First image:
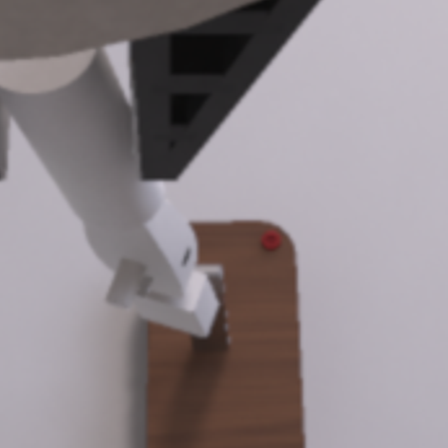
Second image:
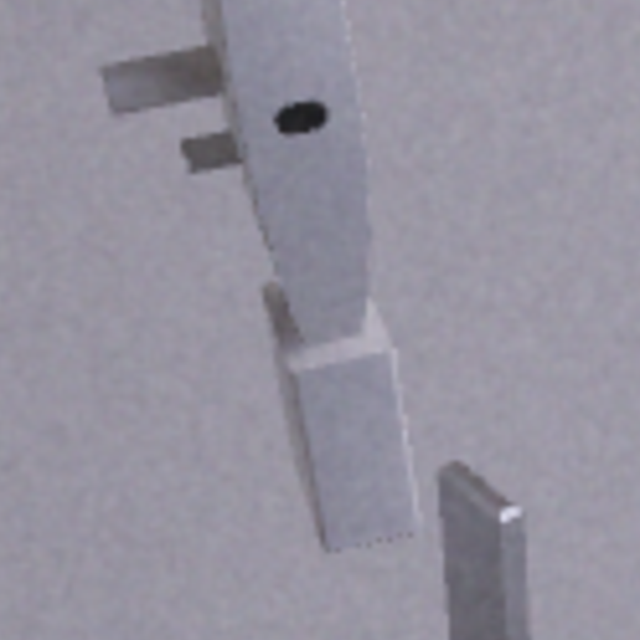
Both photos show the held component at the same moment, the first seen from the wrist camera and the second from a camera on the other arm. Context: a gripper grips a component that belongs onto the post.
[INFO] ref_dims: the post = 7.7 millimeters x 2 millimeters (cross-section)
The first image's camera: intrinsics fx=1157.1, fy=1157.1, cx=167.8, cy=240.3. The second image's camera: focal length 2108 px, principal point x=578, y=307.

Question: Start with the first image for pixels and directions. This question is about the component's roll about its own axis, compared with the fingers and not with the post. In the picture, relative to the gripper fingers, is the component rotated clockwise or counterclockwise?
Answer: It's rotated clockwise.

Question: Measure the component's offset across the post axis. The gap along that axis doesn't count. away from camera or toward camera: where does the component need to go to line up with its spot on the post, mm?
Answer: away from camera, 7.1 mm

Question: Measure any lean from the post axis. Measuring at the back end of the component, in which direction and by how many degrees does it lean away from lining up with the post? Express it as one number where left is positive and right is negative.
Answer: +6°

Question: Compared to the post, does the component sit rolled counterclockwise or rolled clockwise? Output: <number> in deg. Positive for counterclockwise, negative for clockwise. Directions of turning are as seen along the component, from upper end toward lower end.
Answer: -21

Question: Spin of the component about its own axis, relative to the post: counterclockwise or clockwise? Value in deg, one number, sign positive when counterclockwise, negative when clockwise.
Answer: -21
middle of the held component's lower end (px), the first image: x=179, y=310
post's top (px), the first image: x=199, y=270
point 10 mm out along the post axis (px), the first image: x=196, y=248
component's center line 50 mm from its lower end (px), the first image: x=117, y=194
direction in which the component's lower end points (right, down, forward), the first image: [0.18, 0.37, 0.91]
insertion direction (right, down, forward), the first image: [0.08, 0.38, 0.92]
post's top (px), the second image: x=479, y=485
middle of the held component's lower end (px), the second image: x=356, y=496
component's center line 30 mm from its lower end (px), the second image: x=285, y=97
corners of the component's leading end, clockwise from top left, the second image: x=292, y=461, x=384, y=439, x=424, y=533, x=325, y=558
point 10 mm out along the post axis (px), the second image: x=471, y=368
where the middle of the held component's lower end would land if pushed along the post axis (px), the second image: x=357, y=505
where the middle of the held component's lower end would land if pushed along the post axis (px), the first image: x=180, y=312

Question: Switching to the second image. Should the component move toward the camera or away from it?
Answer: away

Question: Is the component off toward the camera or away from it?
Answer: toward
